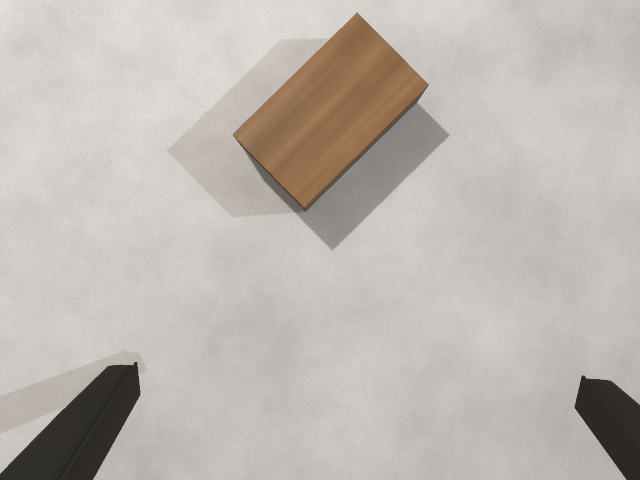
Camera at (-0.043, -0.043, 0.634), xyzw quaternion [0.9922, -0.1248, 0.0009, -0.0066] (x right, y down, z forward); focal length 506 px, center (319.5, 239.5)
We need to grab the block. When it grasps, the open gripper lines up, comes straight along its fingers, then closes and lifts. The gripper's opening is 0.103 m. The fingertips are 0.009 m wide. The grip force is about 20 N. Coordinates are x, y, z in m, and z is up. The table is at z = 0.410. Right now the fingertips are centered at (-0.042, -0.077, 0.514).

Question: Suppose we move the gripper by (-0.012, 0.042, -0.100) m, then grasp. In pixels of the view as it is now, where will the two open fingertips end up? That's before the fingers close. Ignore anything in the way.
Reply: (169, 230) and (407, 237)

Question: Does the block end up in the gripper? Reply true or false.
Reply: false

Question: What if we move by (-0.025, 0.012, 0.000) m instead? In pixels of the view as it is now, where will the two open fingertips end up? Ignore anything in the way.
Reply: (23, 357) and (461, 370)

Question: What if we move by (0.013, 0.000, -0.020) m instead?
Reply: (210, 347) and (585, 359)
